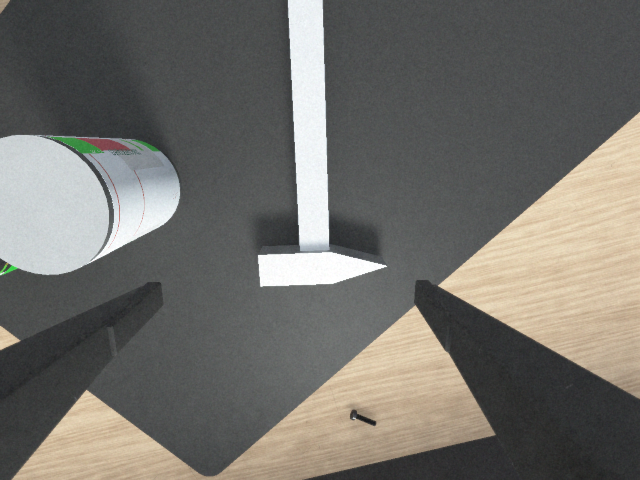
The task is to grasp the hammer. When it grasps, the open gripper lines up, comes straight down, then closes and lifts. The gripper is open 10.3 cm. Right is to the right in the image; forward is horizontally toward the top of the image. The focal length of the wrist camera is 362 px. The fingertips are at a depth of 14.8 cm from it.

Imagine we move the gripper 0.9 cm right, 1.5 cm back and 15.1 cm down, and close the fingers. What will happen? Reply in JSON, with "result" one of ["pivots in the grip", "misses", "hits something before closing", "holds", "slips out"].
{"result": "holds"}

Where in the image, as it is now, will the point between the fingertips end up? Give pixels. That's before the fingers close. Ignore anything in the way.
(312, 238)

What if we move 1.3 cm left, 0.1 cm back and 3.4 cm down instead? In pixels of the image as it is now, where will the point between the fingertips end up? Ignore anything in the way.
(268, 268)

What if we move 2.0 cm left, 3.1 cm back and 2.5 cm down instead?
(253, 331)

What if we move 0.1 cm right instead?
(290, 292)

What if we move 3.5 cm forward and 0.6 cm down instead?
(288, 206)
